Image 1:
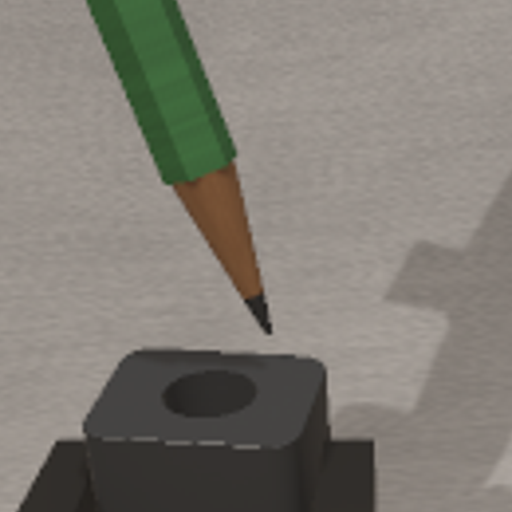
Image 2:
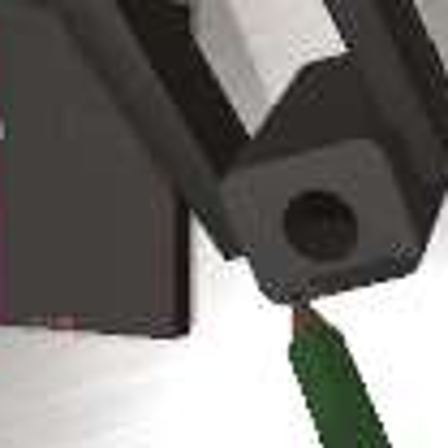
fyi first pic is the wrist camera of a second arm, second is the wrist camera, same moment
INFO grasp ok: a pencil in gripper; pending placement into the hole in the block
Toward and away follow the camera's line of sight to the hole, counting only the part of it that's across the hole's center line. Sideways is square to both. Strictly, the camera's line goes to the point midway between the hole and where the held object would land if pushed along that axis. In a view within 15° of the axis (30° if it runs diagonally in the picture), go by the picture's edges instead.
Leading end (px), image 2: (294, 293)
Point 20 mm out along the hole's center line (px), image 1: (193, 250)
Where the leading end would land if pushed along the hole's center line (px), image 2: (300, 280)
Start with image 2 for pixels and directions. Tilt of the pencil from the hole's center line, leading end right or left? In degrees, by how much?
18° left
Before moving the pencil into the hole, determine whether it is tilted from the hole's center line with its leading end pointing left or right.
Left
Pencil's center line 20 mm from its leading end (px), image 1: (209, 188)
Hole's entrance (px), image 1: (209, 393)
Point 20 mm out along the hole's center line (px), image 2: (295, 275)
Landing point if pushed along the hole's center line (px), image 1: (272, 367)
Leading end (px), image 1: (269, 333)
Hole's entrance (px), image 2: (320, 227)
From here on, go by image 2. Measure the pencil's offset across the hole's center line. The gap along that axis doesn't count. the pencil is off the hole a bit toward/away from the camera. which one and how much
away, 10 mm
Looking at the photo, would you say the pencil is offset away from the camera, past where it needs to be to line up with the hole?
Yes
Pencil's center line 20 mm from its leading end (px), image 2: (316, 346)
